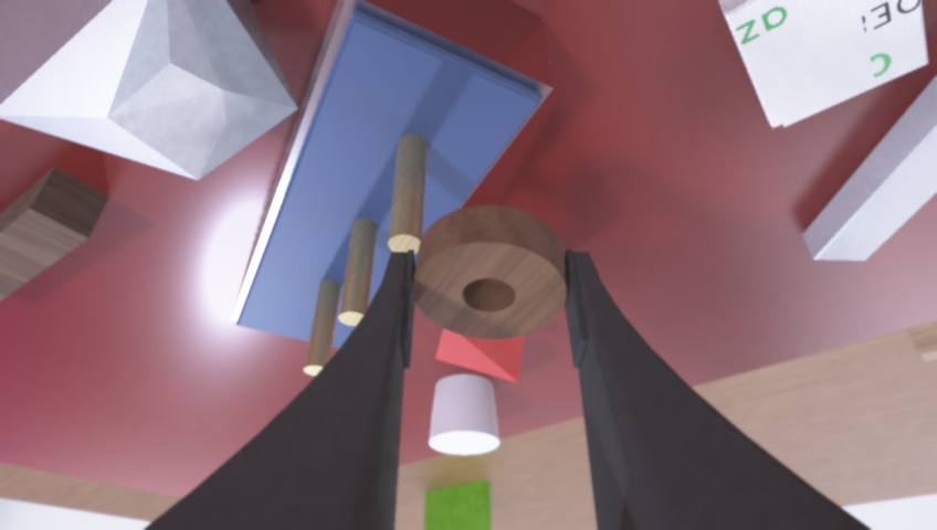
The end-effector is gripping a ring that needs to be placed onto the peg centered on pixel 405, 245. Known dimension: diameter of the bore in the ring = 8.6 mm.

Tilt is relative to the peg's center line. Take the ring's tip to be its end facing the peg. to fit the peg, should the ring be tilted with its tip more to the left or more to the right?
left
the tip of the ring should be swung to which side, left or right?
left
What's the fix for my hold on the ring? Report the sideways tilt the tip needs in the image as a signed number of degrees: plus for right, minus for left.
-4°
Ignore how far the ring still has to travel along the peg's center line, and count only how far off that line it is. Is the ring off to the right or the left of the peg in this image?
The right
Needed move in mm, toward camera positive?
-6.4 mm
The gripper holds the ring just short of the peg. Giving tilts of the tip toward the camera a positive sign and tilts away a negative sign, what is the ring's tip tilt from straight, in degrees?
-6°
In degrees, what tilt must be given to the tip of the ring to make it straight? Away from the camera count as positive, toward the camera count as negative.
-6°
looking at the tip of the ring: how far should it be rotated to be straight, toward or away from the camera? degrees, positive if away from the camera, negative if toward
-6°
